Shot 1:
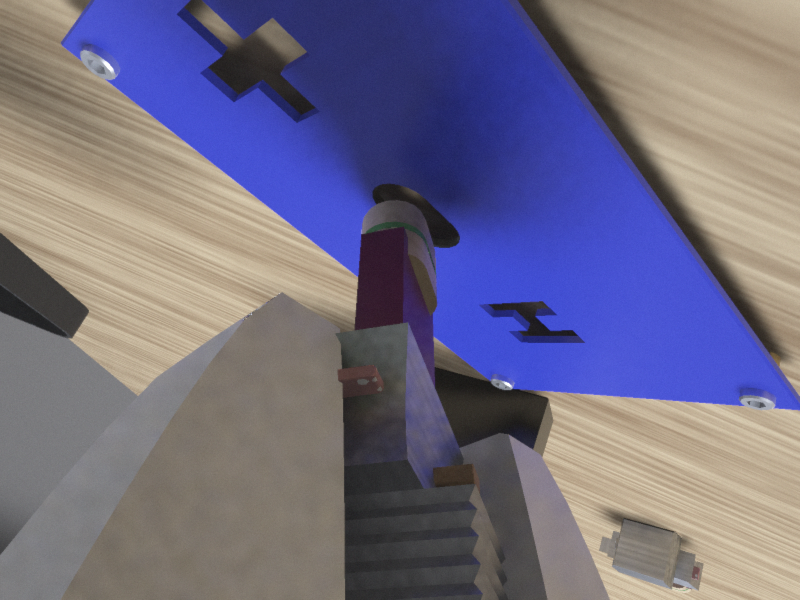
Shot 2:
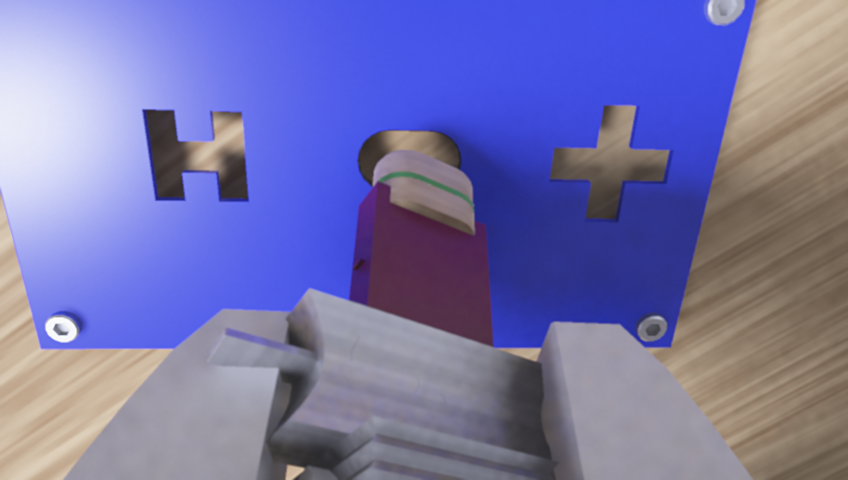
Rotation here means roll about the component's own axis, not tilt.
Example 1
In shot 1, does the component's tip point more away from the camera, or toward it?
Away
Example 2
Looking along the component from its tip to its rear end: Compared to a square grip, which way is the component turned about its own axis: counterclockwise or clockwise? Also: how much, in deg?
27° counterclockwise
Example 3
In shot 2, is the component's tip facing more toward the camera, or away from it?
Away
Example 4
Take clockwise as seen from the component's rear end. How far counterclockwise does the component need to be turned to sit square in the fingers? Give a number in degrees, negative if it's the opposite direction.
27
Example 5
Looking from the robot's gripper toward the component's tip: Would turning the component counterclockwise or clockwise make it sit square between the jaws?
Counterclockwise
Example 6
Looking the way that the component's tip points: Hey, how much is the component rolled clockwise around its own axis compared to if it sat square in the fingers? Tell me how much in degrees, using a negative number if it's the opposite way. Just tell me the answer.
27
